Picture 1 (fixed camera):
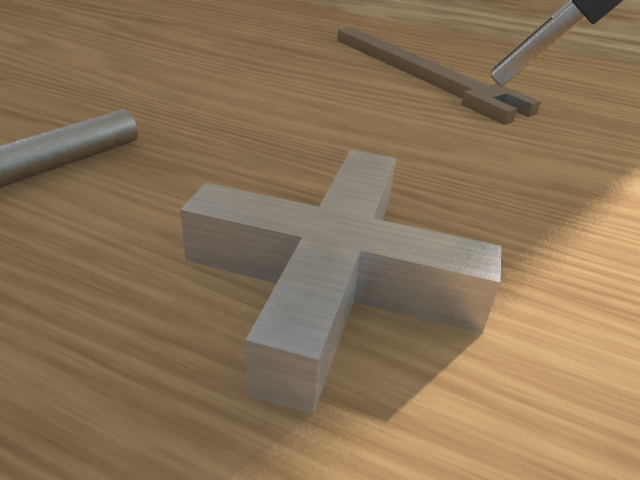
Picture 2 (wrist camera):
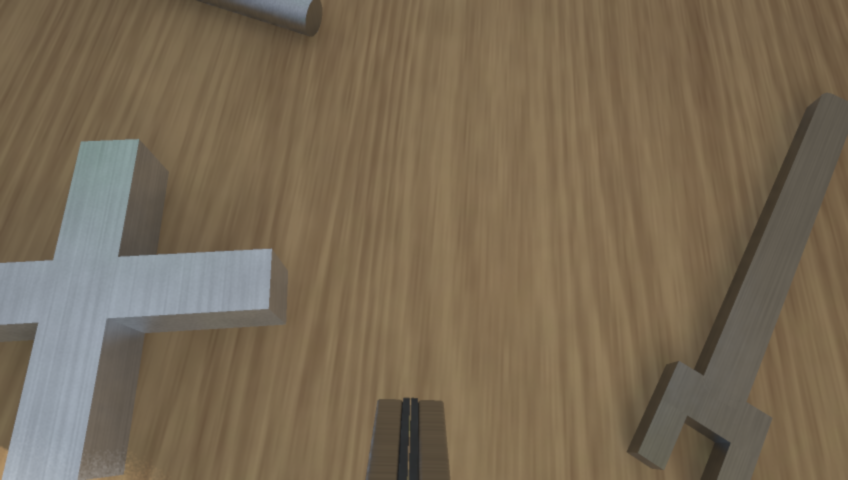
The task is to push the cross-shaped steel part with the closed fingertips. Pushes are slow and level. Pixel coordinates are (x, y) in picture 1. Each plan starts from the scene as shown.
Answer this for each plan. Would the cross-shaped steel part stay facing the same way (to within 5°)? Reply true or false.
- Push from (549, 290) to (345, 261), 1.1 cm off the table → true
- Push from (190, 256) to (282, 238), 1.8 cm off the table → false
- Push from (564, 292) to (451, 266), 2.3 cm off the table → true
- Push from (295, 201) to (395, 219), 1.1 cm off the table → false
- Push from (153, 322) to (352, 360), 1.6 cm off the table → false
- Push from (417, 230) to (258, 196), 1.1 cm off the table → false
